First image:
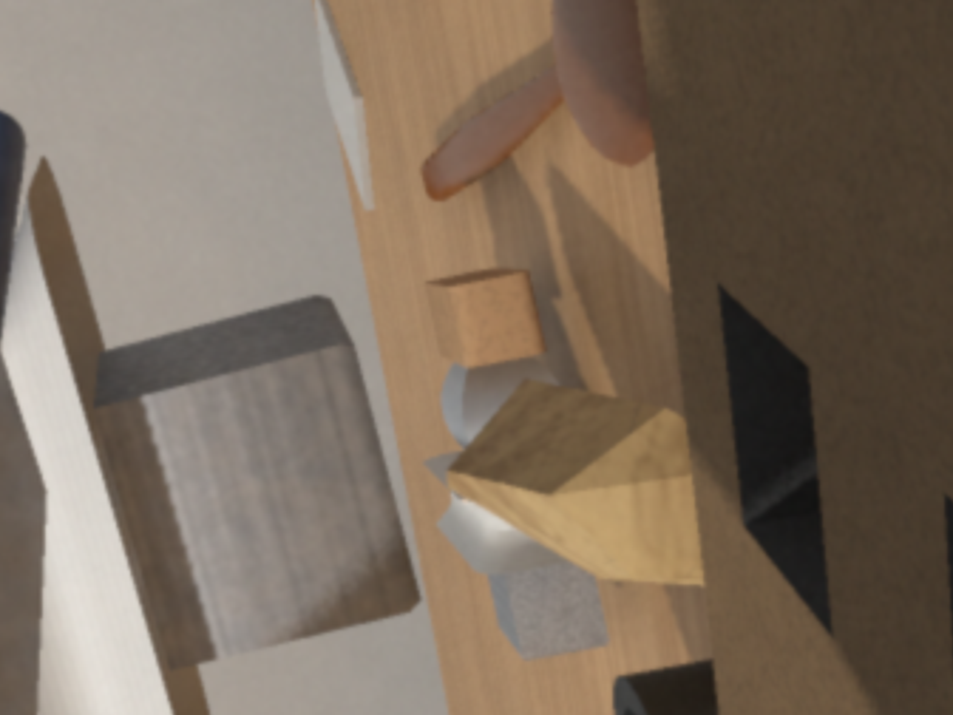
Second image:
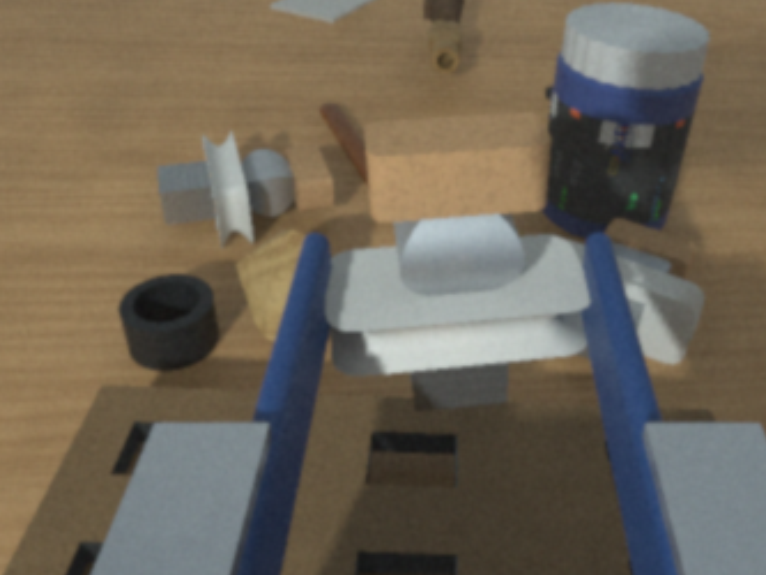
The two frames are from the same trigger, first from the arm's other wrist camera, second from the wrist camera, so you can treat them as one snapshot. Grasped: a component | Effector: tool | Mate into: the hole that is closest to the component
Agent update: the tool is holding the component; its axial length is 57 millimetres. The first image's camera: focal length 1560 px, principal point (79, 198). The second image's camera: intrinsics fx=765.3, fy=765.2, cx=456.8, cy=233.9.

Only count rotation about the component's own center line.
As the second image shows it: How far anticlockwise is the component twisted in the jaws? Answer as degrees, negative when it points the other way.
8
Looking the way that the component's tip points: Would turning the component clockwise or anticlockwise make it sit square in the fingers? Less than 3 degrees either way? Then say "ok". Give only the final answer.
Clockwise
